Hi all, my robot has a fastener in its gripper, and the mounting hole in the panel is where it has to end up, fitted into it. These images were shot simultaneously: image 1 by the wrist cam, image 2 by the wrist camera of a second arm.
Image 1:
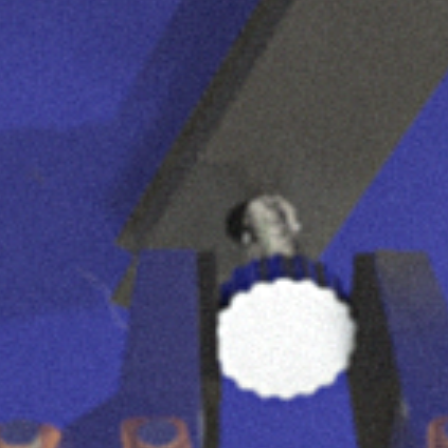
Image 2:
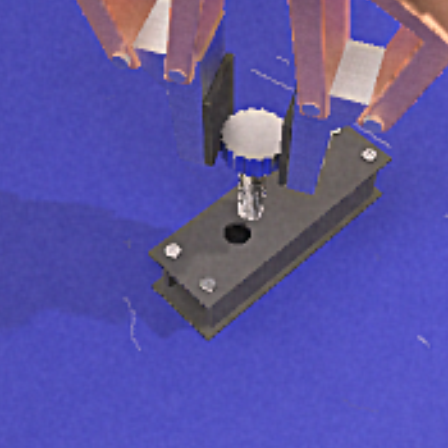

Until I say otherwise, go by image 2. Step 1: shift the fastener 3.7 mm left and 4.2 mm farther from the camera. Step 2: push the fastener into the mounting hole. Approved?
No. That move goes the wrong way. Move the fastener 3.7 mm left and 4.2 mm closer to the camera. Then push it straight in.
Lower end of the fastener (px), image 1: (269,216)
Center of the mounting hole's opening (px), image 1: (251,223)
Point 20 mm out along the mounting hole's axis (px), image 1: (257,288)
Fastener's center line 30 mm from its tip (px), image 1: (282,320)
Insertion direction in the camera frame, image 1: [0.00, -0.57, 0.82]
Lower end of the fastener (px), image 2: (250,210)
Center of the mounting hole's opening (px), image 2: (237,233)
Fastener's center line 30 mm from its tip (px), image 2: (254,145)
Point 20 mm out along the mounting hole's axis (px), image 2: (239,194)
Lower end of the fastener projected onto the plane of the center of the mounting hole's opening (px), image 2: (249,222)
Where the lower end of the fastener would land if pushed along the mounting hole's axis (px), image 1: (267,197)
